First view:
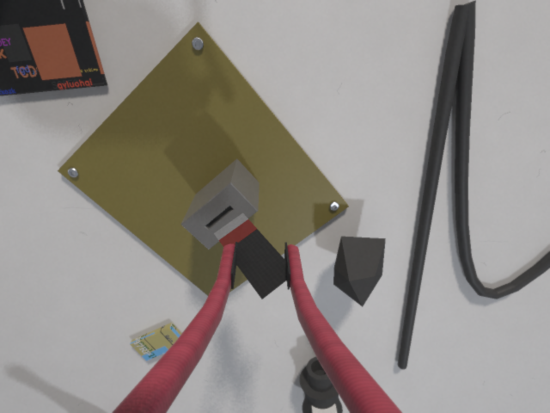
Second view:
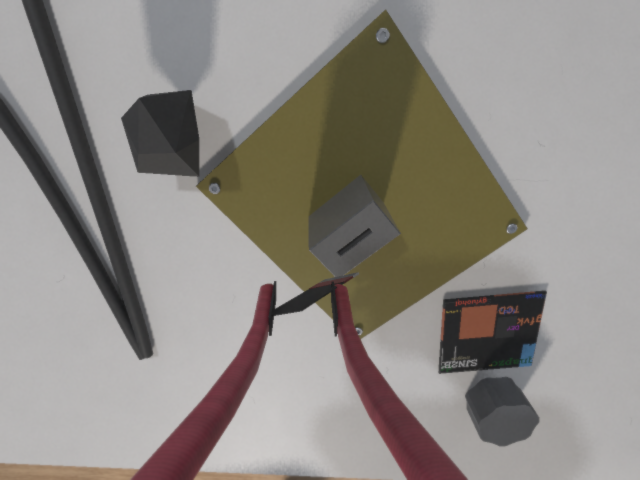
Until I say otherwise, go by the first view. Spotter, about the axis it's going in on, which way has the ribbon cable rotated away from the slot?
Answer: Clockwise
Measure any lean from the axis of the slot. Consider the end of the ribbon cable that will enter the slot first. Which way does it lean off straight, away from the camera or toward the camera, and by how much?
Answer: Toward the camera, 2.2°
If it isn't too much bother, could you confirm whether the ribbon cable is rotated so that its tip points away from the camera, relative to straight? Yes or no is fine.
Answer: No
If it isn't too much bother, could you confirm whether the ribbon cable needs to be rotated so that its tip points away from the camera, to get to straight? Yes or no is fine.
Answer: Yes
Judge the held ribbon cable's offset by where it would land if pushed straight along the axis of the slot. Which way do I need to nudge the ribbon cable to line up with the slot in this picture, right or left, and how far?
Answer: Left, 4.0 mm
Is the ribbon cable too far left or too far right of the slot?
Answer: right
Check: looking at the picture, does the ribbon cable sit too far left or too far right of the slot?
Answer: Too far right
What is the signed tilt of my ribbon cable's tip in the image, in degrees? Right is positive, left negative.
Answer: -33.1°
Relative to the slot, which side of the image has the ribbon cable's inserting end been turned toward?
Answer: Left
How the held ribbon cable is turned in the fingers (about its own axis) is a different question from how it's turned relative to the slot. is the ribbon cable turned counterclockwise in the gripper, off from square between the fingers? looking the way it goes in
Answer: yes
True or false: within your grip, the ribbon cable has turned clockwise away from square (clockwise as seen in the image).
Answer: False
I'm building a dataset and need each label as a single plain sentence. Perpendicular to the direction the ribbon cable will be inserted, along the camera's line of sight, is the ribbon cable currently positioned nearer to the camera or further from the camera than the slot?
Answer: It is positioned nearer to the camera.
